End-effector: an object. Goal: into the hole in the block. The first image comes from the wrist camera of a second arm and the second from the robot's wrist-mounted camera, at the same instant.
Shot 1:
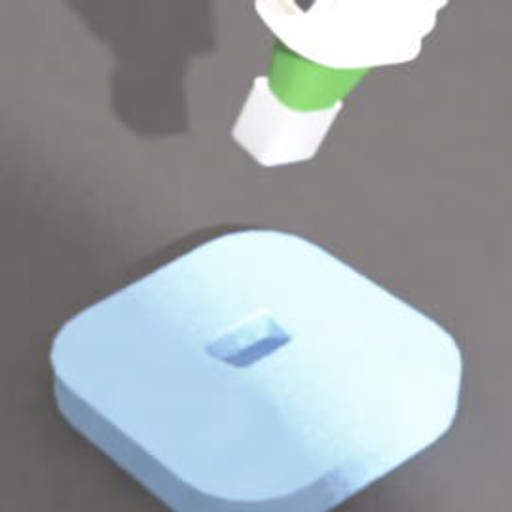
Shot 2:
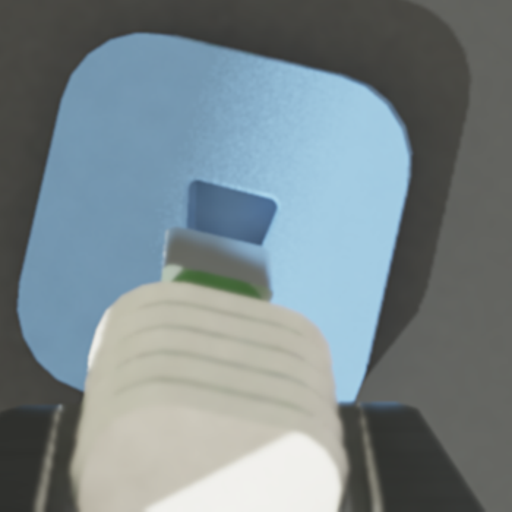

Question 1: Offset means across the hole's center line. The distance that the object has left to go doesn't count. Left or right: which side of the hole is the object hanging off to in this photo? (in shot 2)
right

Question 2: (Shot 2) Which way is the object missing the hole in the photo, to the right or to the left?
It's missing it to the right.

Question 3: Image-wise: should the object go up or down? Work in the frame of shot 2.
Up

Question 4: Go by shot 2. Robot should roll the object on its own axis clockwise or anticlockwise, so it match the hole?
anticlockwise

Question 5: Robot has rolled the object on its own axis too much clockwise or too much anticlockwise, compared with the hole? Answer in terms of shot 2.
clockwise

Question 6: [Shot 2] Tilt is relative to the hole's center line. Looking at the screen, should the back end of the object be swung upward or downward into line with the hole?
upward

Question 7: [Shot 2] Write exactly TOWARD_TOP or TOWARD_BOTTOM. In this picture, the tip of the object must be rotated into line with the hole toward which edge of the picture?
TOWARD_BOTTOM

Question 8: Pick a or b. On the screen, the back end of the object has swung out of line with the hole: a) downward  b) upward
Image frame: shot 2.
a

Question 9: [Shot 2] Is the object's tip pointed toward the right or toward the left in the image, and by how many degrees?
Toward the left, 11.0°

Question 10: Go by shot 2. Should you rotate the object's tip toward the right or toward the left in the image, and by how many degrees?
Toward the right, 11.0°
